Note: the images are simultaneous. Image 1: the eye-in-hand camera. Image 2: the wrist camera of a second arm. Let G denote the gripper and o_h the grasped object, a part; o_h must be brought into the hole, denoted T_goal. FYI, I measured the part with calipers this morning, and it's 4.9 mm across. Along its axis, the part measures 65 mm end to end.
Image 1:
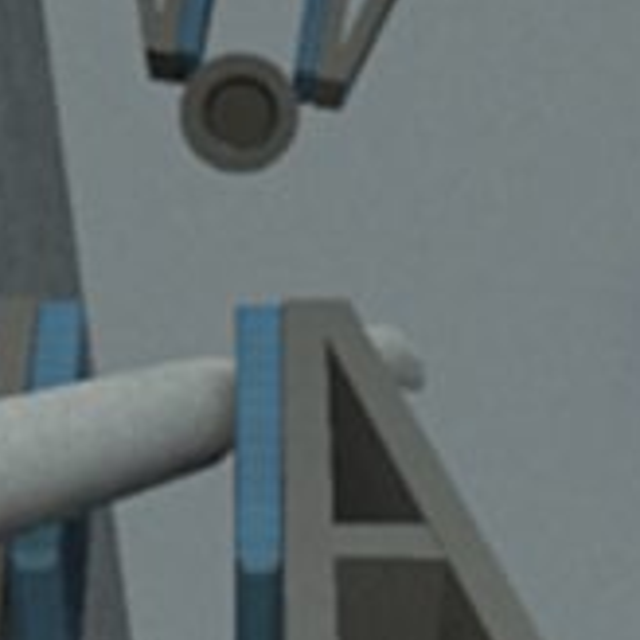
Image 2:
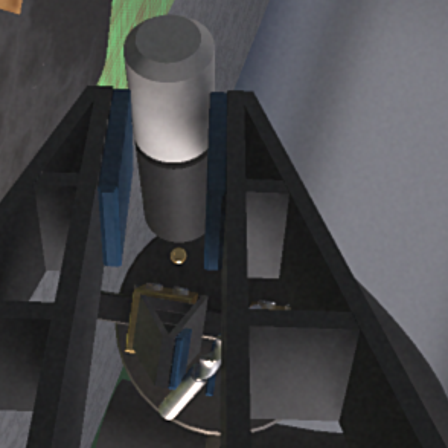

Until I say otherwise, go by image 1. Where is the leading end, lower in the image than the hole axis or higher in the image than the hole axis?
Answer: Lower

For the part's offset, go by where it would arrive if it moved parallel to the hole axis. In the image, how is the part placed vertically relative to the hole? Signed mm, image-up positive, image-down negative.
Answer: -15 mm

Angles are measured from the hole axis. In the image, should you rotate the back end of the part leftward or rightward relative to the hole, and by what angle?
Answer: Rightward, 18°

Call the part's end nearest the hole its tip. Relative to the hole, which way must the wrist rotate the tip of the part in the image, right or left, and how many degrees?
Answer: Left, 18 degrees

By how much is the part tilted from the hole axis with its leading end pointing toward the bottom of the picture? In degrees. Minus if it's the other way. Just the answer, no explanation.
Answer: 1

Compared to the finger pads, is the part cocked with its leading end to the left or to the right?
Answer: Right

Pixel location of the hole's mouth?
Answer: (239, 113)

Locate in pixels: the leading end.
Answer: (397, 357)

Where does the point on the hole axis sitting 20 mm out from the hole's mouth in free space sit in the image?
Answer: (237, 111)

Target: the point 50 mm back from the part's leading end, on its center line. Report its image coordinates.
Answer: (71, 450)

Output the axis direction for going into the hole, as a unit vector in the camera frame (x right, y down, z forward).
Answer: [-0.01, -0.15, 0.99]

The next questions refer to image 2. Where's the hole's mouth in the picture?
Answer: (180, 211)

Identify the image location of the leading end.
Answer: (252, 312)

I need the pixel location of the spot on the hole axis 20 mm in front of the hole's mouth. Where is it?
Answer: (184, 279)

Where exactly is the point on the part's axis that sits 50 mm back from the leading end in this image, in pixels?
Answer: (183, 391)

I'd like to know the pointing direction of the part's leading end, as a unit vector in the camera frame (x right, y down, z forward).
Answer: [0.30, -0.52, -0.80]

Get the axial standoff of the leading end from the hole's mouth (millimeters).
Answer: 58 mm

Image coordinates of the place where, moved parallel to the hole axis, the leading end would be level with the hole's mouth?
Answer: (264, 137)

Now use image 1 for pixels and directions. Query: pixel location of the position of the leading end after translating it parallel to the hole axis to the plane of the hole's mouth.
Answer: (353, 291)

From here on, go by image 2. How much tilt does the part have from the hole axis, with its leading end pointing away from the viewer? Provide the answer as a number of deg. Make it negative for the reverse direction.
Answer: -2
